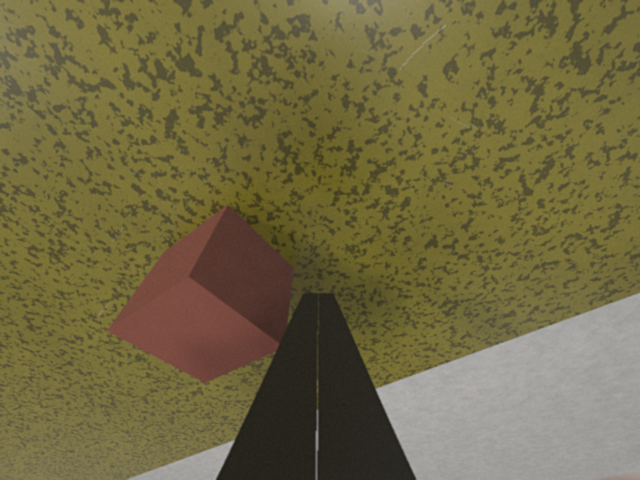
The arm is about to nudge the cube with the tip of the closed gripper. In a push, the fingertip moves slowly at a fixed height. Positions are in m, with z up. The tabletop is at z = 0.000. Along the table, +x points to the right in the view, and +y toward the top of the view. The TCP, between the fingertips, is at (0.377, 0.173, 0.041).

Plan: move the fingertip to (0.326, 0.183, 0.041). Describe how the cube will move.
It slides, and turns counterclockwise by about 30° (seen from above).
